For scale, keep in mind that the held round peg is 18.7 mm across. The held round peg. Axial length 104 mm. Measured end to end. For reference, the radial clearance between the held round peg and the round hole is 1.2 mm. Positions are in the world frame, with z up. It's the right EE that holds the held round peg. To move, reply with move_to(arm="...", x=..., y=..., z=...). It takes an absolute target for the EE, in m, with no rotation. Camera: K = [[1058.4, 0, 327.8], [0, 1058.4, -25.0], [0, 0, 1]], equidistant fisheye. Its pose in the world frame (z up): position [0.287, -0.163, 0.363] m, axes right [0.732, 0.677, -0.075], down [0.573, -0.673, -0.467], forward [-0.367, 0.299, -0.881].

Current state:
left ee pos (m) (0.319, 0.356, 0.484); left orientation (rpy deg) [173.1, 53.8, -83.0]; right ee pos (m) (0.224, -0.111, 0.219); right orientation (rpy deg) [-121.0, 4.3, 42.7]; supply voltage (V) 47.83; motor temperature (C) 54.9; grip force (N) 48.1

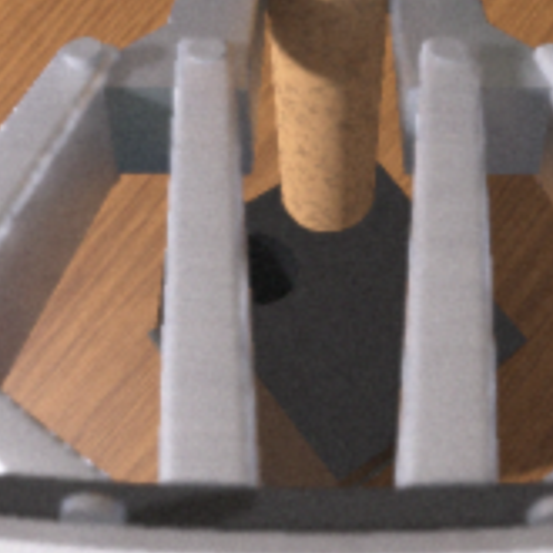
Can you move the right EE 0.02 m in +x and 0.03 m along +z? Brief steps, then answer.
Now at (0.224, -0.111, 0.219)
Move by (0.020, 0.000, 0.030)
x: 0.224 + 0.020 = 0.244
y: -0.111 + 0.000 = -0.111
z: 0.219 + 0.030 = 0.249
Answer: move_to(arm="right", x=0.244, y=-0.111, z=0.249)
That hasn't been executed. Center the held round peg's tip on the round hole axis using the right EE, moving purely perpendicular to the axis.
move_to(arm="right", x=0.211, y=-0.105, z=0.218)
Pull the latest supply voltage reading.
47.83 V
